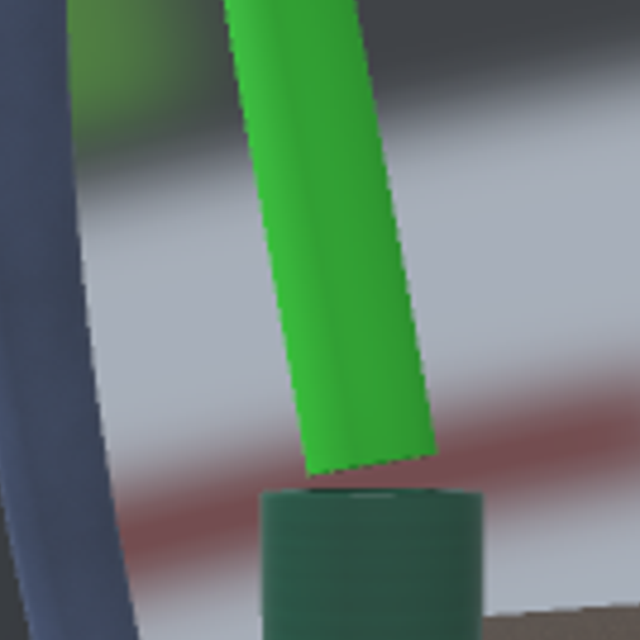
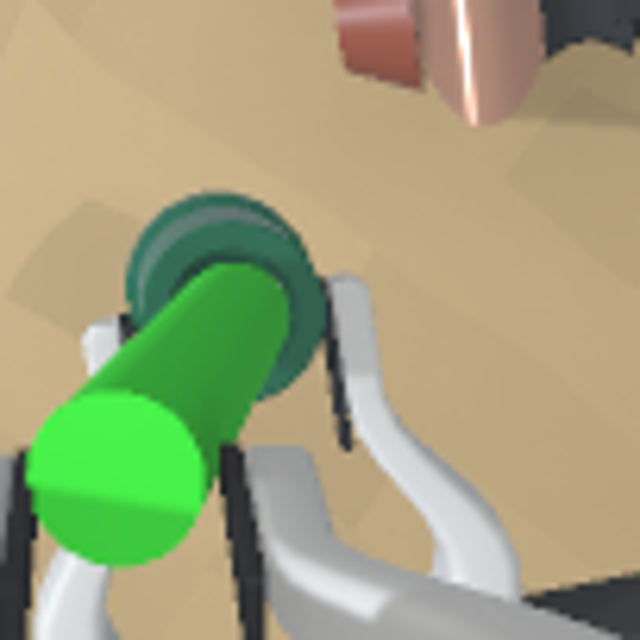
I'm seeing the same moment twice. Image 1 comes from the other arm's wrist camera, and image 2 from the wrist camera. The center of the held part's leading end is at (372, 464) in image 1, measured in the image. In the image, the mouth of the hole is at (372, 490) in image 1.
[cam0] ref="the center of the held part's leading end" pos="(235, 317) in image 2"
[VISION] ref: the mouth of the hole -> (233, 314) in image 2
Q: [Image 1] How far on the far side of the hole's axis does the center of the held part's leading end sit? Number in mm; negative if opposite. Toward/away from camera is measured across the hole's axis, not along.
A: 0
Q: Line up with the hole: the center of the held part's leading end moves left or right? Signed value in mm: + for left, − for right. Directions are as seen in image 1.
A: 0
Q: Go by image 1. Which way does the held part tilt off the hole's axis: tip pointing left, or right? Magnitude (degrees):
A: Right, 10 deg
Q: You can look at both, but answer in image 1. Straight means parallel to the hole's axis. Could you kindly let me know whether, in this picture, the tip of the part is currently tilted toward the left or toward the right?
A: The tip is tilted toward the right.
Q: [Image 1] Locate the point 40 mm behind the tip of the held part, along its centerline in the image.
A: (307, 101)
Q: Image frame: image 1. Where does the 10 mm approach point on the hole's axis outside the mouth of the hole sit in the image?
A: (372, 395)
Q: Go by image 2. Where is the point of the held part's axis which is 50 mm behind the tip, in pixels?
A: (179, 393)
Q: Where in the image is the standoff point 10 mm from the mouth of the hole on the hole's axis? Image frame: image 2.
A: (238, 325)
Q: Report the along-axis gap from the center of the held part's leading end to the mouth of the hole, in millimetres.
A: 3 mm
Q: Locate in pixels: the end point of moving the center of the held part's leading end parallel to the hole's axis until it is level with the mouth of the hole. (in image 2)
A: (233, 314)
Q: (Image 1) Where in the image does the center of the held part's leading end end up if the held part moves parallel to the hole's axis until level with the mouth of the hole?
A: (372, 490)
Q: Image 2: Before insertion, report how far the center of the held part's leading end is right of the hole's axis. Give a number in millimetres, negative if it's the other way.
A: 0
